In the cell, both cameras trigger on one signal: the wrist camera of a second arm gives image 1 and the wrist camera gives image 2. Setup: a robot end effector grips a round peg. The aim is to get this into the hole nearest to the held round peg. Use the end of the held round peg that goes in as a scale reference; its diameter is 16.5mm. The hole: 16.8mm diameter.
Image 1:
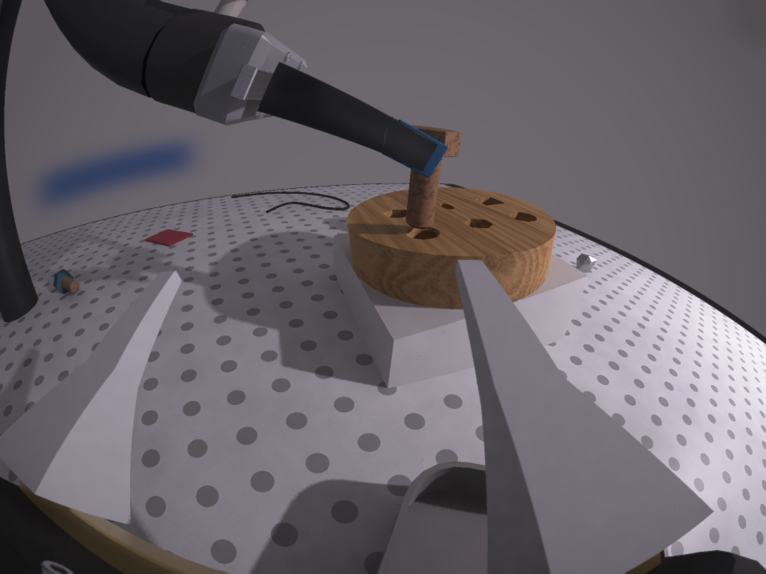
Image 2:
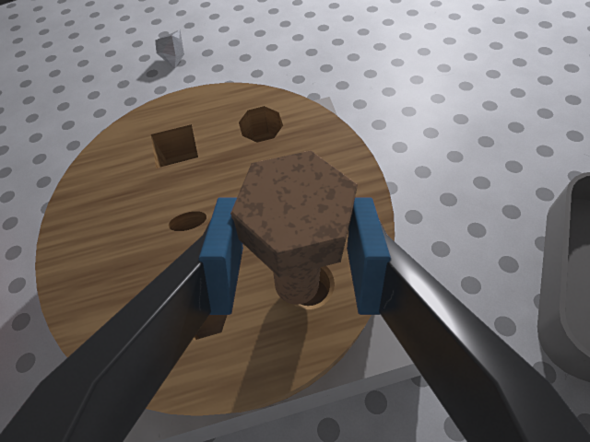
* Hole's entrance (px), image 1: (423, 232)
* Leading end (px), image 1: (418, 225)
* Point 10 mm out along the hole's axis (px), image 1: (423, 216)
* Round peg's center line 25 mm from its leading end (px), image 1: (423, 184)
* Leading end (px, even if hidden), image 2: (296, 285)
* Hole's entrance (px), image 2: (308, 283)
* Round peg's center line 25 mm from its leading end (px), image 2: (296, 255)
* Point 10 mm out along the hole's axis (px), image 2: (308, 275)
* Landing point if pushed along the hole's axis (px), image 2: (297, 287)
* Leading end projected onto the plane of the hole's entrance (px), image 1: (419, 230)
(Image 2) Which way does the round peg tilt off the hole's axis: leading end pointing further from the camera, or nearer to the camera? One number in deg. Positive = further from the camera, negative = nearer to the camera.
-7
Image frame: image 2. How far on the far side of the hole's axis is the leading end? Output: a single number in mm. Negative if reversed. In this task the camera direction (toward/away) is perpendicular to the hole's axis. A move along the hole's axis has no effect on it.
-1
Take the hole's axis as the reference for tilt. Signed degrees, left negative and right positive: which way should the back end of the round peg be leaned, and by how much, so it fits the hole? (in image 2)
-3°
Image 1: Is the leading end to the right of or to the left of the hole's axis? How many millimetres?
2 mm left
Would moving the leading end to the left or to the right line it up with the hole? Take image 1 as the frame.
Right
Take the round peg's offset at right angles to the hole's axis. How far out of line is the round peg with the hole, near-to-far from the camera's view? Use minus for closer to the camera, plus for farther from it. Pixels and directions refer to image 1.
+4 mm
